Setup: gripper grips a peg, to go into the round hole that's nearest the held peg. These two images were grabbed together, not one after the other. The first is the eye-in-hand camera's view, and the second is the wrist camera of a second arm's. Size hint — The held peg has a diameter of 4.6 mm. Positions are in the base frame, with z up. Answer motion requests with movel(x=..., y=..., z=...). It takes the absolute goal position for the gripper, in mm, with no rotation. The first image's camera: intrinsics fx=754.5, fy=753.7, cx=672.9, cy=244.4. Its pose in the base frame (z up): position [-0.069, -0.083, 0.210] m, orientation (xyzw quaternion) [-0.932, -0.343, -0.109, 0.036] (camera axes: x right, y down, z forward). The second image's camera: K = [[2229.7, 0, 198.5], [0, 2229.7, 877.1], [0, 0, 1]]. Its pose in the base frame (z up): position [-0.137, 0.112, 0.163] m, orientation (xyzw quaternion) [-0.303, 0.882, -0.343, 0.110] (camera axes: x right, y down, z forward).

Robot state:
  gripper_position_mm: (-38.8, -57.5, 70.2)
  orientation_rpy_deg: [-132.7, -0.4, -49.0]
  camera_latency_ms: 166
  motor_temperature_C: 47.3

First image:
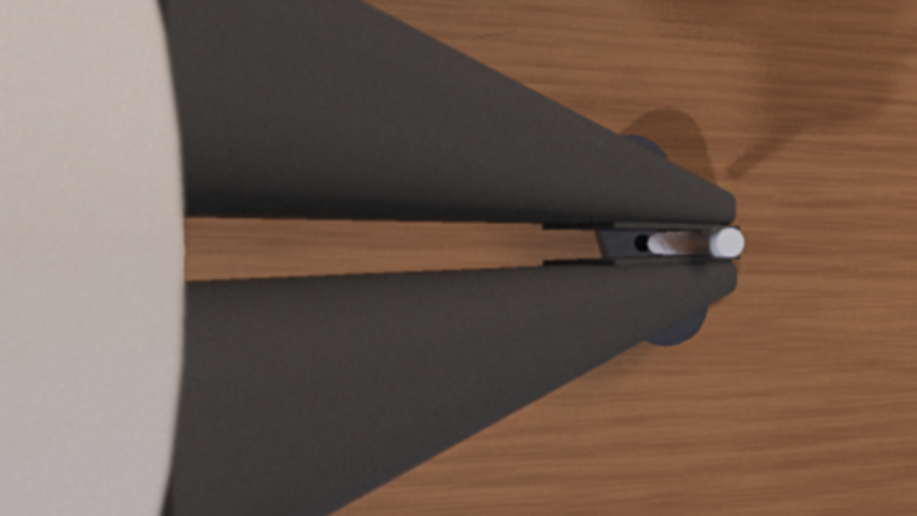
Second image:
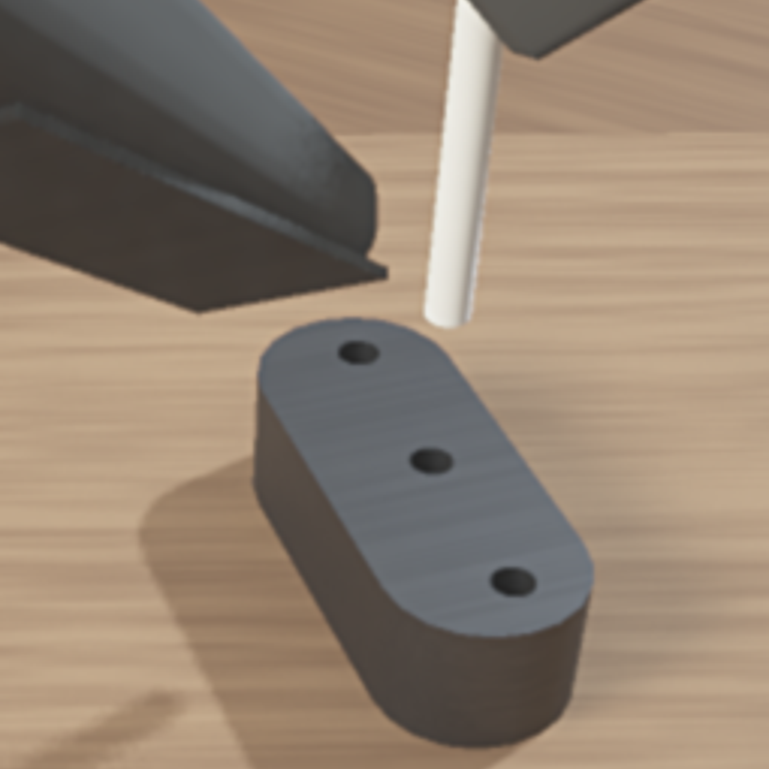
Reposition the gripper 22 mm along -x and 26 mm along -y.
movel(x=-60.8, y=-83.5, z=70.2)
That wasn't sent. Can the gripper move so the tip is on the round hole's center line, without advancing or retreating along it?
movel(x=-38.8, y=-57.5, z=70.2)
